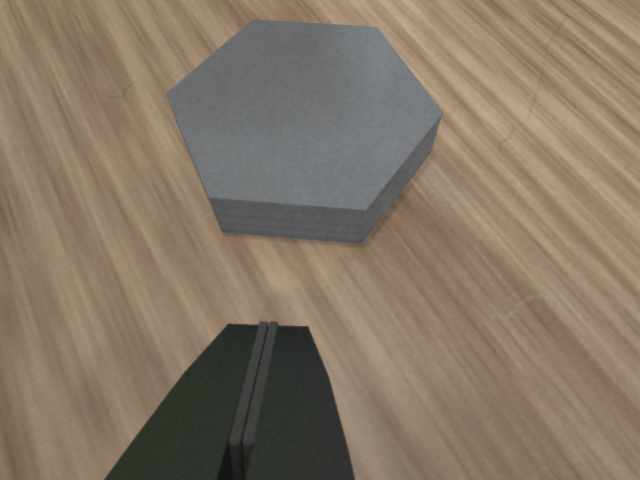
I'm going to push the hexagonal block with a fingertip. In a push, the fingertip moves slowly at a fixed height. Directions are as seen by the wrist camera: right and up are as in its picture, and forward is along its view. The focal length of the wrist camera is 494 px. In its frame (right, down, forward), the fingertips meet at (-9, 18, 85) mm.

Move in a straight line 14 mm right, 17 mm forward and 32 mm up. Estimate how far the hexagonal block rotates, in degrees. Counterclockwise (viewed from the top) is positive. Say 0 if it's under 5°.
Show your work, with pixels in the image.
The push goes from (269, 344) to (346, 174).
In the image, it goes mostly up.
The center of mass is at (303, 124).
The push's line passes right of the center of mass.
Pushing up, right of the center of mass, turns it counterclockwise.
Answer: 16

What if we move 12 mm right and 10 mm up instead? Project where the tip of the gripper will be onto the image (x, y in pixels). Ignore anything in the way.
(339, 288)
